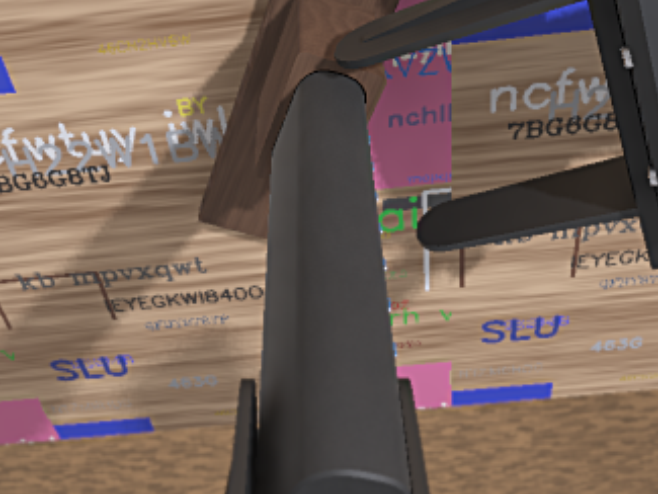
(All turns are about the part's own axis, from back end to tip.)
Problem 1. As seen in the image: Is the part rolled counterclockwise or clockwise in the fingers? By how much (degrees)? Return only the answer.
clockwise, 19°
